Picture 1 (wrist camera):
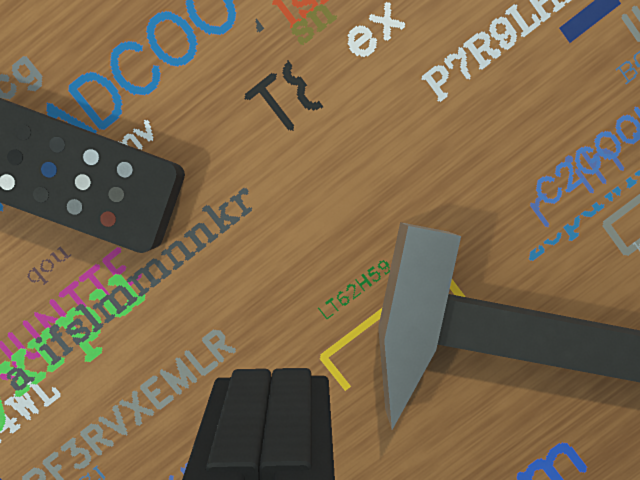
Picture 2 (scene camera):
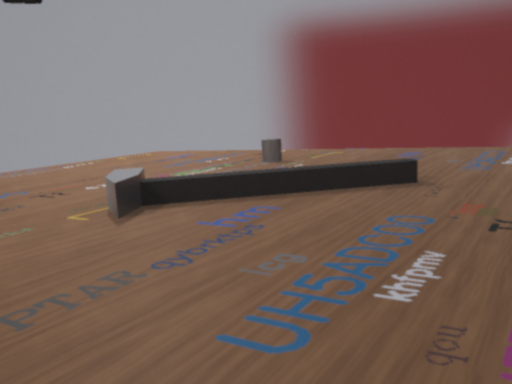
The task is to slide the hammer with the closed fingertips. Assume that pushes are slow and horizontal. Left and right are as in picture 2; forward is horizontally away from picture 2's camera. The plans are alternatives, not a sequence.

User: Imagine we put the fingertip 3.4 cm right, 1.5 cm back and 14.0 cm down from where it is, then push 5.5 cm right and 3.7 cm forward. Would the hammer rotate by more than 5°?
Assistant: No

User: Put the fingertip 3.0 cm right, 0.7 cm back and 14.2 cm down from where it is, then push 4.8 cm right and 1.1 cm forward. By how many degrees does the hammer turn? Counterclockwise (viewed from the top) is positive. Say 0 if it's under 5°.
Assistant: 17

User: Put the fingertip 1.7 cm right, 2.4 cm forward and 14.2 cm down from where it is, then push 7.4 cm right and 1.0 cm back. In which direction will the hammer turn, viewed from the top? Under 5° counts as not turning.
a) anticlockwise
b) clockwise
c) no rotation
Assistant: b
